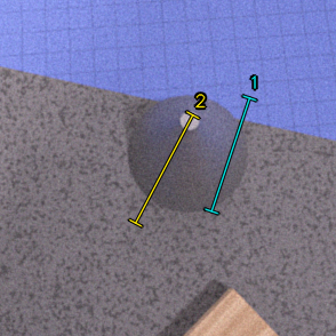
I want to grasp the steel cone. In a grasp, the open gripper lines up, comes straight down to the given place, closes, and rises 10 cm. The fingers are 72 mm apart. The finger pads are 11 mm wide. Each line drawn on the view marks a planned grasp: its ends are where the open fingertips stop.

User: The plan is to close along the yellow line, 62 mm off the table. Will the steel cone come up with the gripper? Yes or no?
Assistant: No
